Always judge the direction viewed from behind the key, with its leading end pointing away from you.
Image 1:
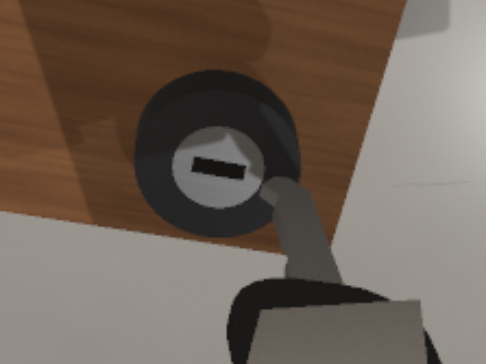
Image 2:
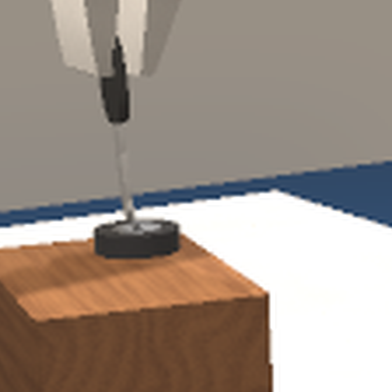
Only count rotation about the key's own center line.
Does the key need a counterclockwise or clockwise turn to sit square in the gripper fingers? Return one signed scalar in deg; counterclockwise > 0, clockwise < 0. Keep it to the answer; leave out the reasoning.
23
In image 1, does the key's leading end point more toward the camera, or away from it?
away
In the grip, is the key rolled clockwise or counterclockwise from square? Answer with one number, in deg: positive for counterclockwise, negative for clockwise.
-23
